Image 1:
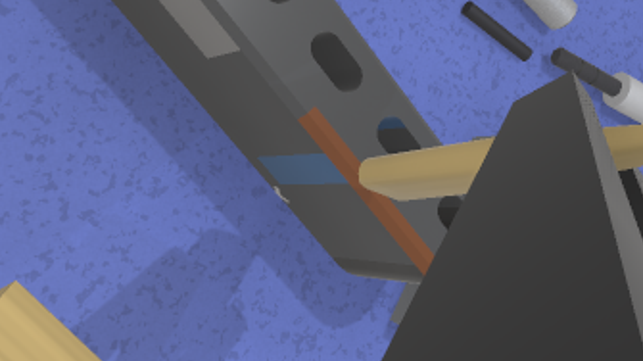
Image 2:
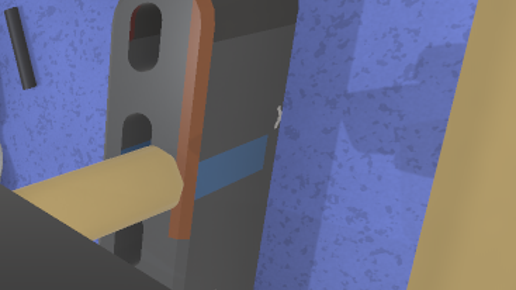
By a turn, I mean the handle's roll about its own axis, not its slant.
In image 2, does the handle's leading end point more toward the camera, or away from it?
Away
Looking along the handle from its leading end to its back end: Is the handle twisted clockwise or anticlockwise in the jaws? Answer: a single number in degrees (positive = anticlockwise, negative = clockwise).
-28
